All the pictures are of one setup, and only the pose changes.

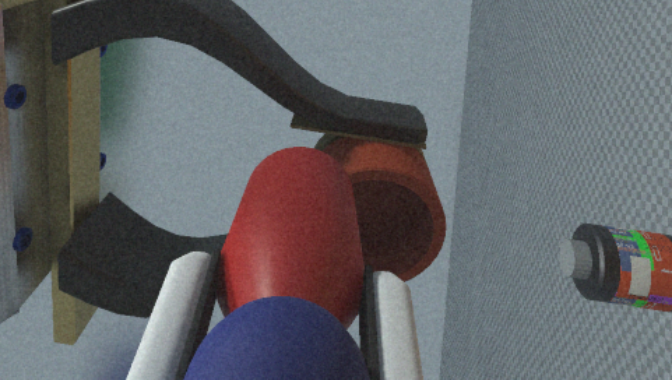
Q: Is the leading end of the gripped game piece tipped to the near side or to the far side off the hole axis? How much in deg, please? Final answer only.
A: 11° to the far side
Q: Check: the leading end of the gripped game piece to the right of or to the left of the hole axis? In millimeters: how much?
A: 13.8 mm left
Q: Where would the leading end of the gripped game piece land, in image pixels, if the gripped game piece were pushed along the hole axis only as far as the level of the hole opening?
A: x=302, y=165
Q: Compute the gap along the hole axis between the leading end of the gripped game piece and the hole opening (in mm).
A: 10.7

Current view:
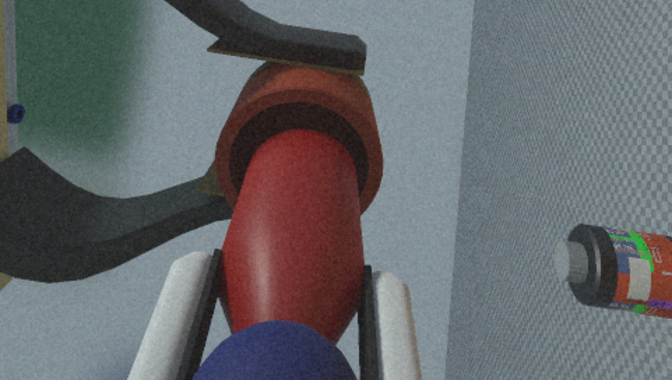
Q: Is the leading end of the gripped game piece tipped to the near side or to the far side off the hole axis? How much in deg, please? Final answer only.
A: 0°
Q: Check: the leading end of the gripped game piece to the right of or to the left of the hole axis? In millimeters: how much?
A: 0.8 mm right
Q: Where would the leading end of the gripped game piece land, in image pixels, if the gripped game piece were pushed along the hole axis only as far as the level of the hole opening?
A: x=302, y=177
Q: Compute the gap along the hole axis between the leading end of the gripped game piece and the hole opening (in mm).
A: 0.2
